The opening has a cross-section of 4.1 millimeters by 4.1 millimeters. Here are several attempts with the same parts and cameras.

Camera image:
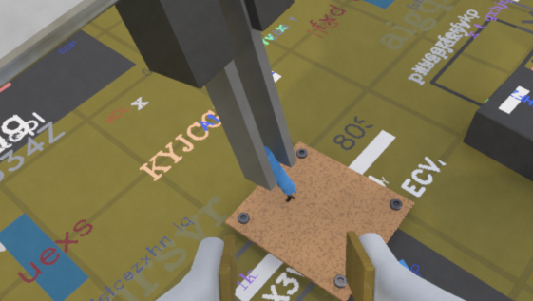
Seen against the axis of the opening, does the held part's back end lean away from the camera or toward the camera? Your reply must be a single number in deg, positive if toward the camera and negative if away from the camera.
15
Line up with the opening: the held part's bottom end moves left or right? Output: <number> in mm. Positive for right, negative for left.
-1.1
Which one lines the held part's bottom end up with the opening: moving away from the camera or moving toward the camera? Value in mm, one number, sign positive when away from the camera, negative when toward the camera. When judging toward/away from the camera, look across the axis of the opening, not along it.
0.8
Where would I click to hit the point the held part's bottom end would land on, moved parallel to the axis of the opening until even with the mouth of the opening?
(291, 199)
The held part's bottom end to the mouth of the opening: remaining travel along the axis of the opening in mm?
6.0 mm

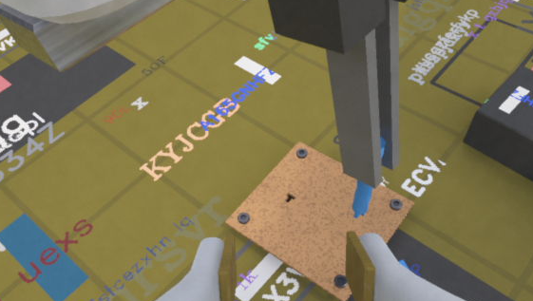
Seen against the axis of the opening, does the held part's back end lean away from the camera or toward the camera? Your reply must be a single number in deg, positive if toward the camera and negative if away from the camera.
1
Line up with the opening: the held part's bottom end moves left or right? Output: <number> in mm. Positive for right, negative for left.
-26.5
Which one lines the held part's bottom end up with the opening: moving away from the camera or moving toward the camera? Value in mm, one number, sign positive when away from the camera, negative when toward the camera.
16.8
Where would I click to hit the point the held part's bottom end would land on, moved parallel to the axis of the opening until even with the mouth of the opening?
(354, 236)
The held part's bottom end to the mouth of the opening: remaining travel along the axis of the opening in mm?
16.9 mm

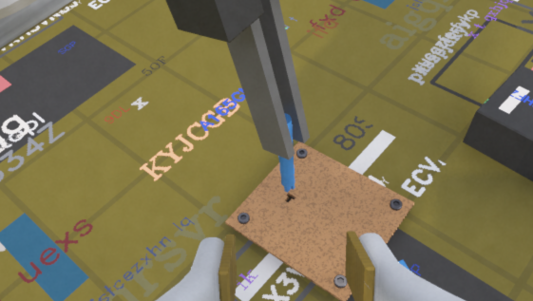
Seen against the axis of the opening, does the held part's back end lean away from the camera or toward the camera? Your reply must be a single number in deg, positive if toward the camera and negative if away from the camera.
0
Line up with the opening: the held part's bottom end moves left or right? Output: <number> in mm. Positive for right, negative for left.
0.0
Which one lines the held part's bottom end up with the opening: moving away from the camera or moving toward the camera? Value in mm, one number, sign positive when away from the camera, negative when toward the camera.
0.0
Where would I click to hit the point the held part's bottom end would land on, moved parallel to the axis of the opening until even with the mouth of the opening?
(289, 198)
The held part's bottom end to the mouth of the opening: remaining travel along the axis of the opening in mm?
7.0 mm

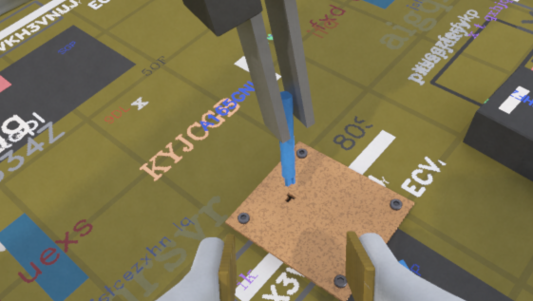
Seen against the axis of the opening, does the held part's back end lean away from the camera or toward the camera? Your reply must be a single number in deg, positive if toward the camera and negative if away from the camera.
-12
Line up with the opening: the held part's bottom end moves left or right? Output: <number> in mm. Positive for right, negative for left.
-0.4
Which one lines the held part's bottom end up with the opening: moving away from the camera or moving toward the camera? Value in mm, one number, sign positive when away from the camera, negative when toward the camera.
-1.1
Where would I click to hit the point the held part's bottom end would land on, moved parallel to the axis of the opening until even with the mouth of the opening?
(290, 196)
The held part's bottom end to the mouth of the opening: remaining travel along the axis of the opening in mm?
9.0 mm
